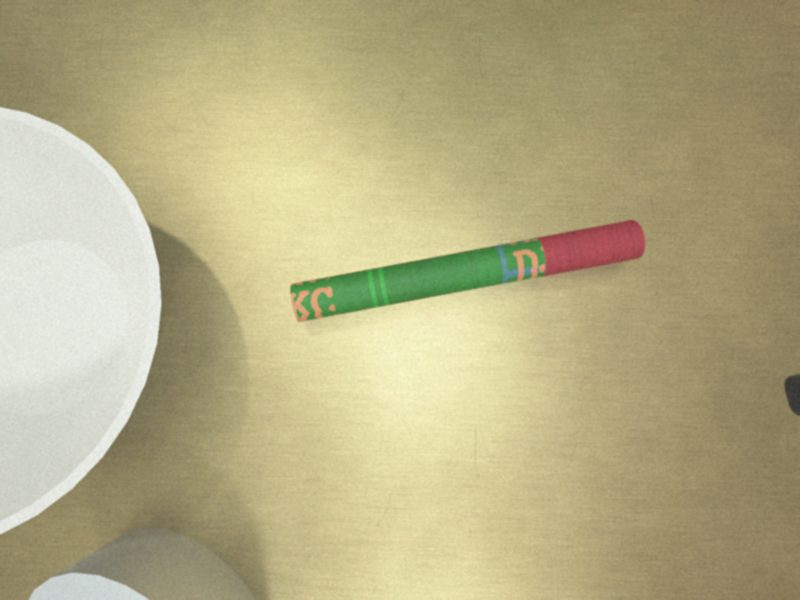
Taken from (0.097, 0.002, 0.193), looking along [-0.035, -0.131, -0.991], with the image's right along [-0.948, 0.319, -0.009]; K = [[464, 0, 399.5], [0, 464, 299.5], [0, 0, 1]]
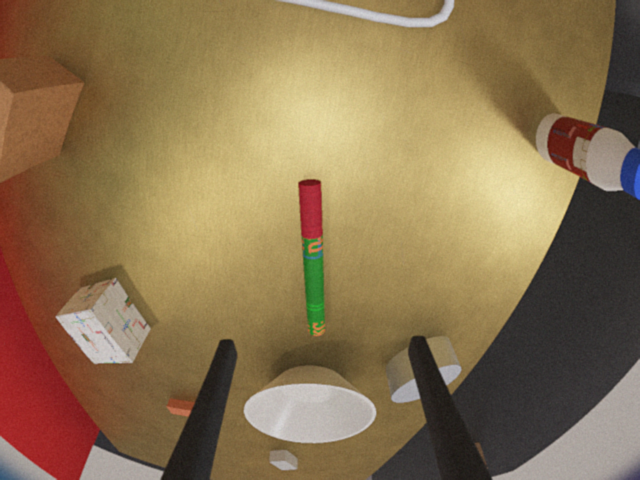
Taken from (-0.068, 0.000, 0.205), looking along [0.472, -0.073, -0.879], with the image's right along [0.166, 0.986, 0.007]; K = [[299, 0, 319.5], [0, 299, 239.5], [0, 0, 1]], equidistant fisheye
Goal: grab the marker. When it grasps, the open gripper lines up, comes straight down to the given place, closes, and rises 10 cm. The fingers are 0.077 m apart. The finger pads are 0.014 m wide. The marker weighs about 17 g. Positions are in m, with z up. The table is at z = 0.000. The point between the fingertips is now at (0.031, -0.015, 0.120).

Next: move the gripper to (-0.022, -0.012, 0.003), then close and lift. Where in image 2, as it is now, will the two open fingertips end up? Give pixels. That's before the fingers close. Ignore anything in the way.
(257, 162) and (367, 159)

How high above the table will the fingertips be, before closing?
0.003 m

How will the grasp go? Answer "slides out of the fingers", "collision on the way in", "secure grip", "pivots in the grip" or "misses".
misses
